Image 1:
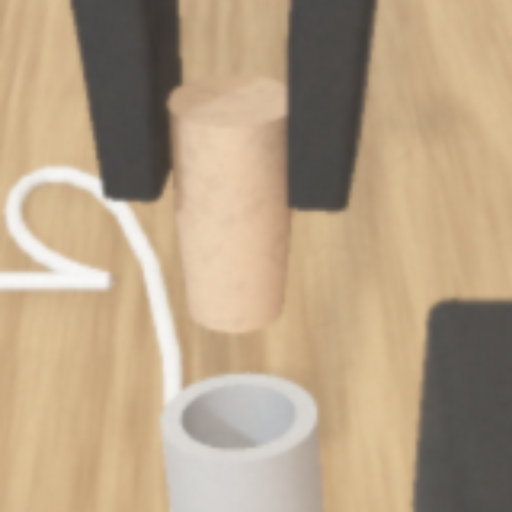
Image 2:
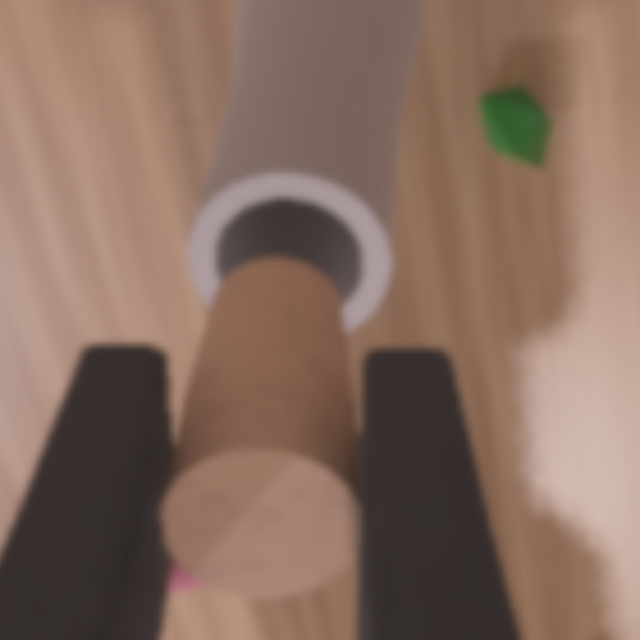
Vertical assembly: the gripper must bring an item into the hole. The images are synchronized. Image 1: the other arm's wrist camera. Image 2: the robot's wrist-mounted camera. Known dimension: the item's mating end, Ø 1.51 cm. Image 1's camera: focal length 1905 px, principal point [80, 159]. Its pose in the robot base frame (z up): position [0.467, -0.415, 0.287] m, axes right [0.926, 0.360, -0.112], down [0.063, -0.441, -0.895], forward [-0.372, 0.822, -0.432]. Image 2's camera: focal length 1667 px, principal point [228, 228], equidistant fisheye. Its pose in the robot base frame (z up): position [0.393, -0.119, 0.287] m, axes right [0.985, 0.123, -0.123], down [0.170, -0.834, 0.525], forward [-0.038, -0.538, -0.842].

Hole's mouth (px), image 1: [238, 416]
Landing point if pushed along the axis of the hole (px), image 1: [244, 401]
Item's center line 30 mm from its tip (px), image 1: [231, 100]

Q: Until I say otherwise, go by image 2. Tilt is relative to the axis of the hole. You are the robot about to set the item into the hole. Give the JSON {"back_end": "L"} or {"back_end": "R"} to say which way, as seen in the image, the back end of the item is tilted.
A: {"back_end": "R"}

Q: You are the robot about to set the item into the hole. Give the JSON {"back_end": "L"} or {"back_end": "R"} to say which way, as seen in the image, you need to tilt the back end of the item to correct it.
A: {"back_end": "L"}

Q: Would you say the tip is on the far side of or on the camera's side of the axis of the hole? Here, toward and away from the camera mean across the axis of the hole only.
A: Camera's side

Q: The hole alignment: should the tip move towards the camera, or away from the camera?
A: Away
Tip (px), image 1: [236, 307]
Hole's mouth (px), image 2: [288, 261]
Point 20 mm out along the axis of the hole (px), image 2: [268, 378]
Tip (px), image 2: [277, 314]
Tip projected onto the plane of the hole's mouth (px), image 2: [291, 232]
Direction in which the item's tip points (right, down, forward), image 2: [0.07, -0.52, 0.85]
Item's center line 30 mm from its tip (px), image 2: [260, 526]
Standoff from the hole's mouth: 15 mm
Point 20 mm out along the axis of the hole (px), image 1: [226, 286]
